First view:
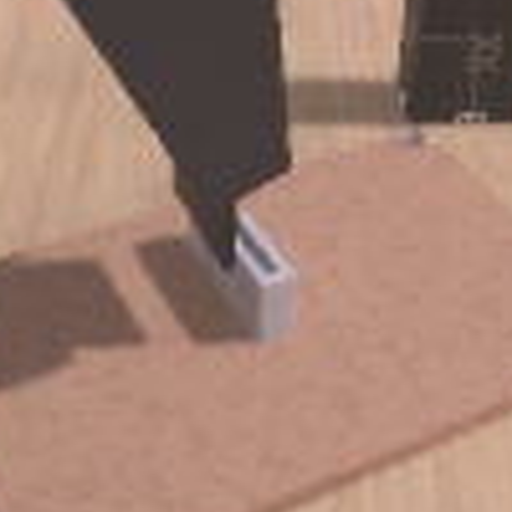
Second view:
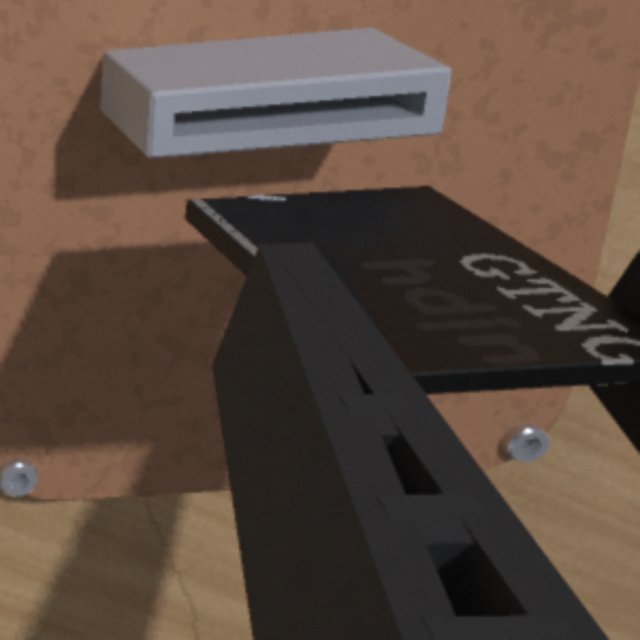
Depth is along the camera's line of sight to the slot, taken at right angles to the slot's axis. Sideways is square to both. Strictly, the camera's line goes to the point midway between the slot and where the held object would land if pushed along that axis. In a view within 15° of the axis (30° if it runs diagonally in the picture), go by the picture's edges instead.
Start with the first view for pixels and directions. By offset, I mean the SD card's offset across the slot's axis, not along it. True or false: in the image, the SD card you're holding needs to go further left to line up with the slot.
False
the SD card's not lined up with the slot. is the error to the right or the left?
to the left
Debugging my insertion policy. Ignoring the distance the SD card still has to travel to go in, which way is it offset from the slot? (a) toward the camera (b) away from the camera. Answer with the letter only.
a
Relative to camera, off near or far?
Near
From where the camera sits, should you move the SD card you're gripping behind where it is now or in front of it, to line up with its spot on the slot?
Behind
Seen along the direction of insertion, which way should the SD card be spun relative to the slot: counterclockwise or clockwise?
It should be spun counterclockwise.
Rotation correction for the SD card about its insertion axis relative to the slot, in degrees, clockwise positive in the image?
-3
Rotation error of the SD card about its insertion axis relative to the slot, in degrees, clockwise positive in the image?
+3
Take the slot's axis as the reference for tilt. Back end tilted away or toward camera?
toward
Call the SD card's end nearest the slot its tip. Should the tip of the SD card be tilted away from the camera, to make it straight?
No
